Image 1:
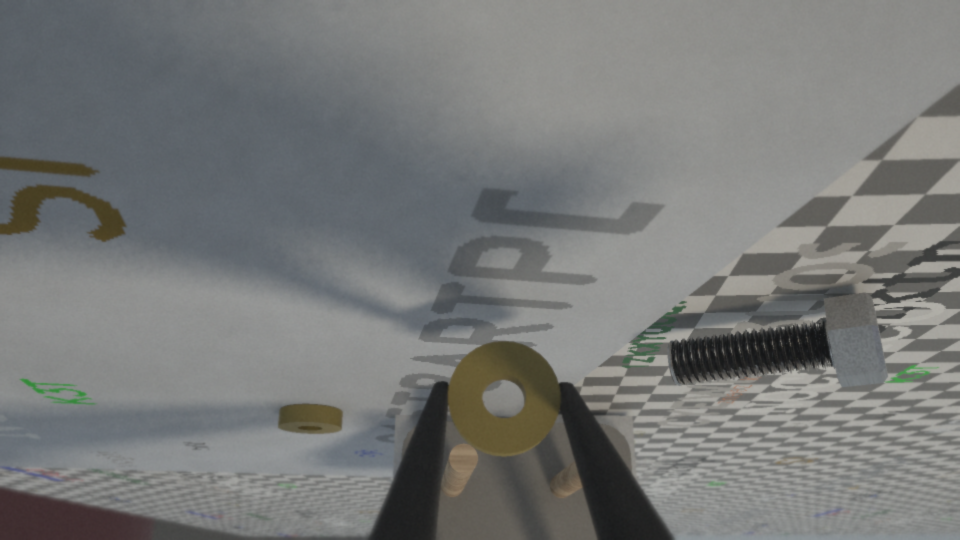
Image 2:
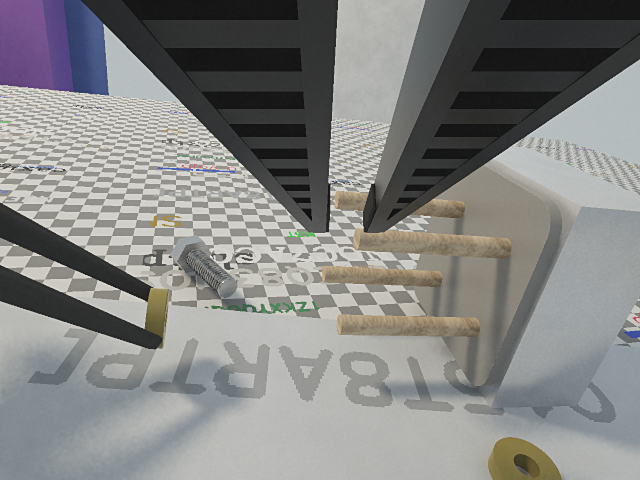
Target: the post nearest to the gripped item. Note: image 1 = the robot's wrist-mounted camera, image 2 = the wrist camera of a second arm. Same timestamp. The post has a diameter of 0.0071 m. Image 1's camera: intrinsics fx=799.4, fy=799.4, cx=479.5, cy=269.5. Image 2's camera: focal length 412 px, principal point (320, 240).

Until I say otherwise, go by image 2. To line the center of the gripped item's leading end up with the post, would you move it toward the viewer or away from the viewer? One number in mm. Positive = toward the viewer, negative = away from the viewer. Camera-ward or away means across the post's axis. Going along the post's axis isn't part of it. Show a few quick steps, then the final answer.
Leading end at (166, 318), post at (339, 324)
Gap along the axis ≈ 58.5 mm
Pushed straight on, it lands at (336, 321)
Its miss has a component of 2.3 px away from the viewer
Scale that way ≈ 0.7 px/mm
Offset = 2.3 / 0.7 = 3.3 mm
Final answer: 3.3

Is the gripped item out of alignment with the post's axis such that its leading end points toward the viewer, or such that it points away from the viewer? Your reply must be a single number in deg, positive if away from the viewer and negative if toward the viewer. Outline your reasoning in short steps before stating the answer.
If it were straight, the gripped item would be seen about 98° from end-on
It's seen about 92° from end-on
Its rear end leans 98 - 92 = 6° toward the viewer, so its leading end points away from the viewer
Final answer: 6
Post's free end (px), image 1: (463, 458)
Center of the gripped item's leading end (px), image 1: (503, 400)
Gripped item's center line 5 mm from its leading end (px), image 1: (504, 396)
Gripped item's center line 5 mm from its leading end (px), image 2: (150, 317)
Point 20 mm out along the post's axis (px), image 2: (282, 323)
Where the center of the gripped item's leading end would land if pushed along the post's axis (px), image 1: (476, 453)

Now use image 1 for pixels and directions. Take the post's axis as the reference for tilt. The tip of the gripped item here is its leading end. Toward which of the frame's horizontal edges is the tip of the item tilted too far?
Toward the top edge

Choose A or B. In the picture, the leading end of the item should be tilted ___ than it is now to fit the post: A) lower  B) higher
A
